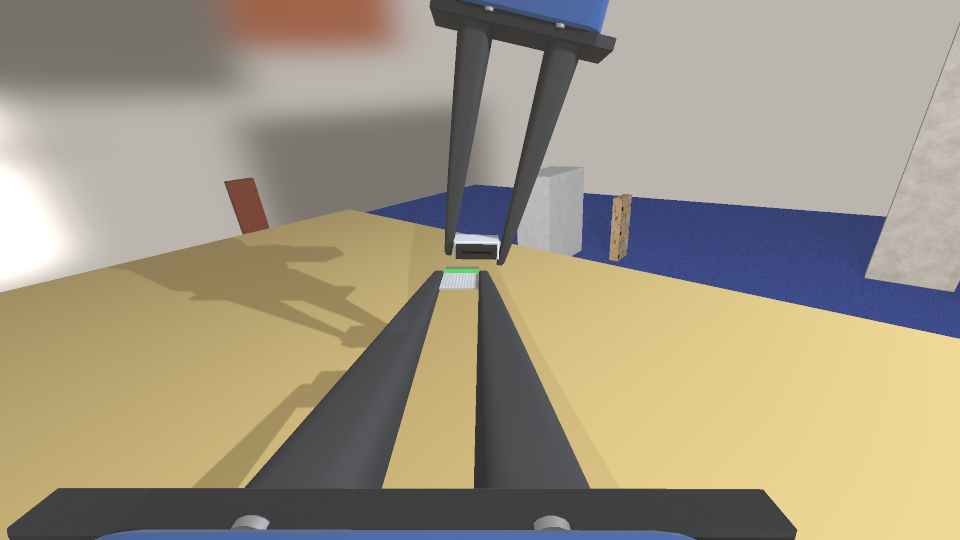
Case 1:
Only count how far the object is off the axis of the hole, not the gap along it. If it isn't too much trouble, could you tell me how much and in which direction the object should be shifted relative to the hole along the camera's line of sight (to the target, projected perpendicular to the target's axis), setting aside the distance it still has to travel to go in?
1.0 mm toward the camera
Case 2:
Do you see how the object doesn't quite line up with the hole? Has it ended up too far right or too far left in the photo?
It's ended up too far left.
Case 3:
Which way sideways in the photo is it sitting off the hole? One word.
left
